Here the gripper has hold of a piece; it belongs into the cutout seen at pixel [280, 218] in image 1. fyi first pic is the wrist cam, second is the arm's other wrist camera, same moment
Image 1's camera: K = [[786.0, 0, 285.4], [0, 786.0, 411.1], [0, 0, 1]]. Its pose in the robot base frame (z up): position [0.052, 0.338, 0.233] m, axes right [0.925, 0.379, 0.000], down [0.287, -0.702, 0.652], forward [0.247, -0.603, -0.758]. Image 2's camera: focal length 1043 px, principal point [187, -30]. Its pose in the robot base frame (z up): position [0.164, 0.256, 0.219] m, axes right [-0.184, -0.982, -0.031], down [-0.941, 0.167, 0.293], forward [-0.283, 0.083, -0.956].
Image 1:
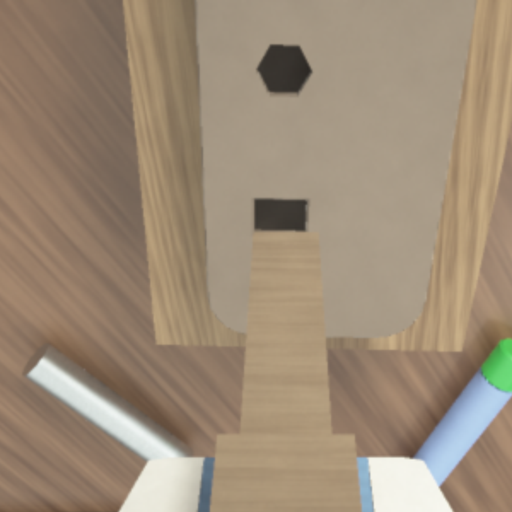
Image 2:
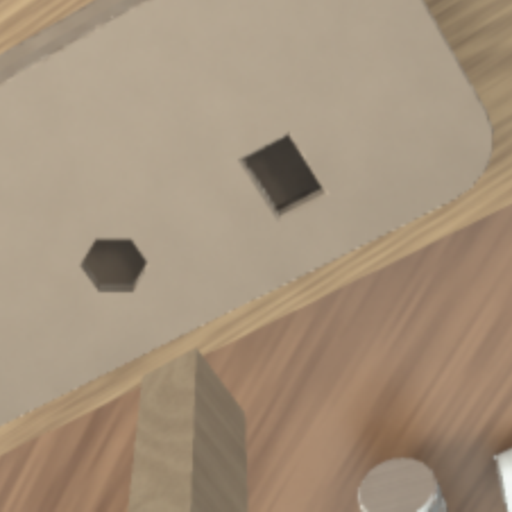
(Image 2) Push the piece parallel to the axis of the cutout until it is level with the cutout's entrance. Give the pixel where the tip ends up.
[200, 215]
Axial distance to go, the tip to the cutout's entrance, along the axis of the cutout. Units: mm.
42.7 mm
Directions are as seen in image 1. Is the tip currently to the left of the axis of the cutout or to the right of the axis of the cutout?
Right
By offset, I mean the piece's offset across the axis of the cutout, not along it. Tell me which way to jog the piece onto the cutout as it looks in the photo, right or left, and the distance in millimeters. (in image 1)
Left, 1.2 millimeters
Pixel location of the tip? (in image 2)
[194, 393]
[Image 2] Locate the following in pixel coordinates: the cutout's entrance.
[284, 177]
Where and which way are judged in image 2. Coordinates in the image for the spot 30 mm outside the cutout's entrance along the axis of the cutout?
[297, 285]
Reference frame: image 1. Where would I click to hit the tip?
[285, 251]
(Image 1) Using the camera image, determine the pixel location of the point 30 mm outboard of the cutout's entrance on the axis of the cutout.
[279, 287]
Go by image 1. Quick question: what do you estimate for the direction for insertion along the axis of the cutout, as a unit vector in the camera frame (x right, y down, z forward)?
[0.00, -0.65, 0.76]
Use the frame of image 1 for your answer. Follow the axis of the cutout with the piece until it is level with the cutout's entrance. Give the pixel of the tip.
[285, 153]
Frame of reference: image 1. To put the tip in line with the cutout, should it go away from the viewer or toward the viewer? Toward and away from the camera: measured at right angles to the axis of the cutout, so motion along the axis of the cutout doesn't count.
Away
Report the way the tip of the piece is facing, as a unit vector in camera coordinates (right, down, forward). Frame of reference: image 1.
[0.00, -0.65, 0.76]
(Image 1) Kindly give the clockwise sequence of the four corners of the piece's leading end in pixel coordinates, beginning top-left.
[253, 231], [318, 231], [317, 271], [254, 271]
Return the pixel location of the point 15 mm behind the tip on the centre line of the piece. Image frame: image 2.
[190, 485]
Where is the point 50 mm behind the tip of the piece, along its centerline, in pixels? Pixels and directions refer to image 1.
[285, 447]
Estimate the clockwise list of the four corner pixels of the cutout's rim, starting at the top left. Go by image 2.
[241, 160], [289, 135], [325, 194], [279, 218]
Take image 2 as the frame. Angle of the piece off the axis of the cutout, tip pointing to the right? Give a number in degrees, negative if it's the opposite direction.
0
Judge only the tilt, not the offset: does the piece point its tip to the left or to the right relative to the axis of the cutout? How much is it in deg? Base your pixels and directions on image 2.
0°
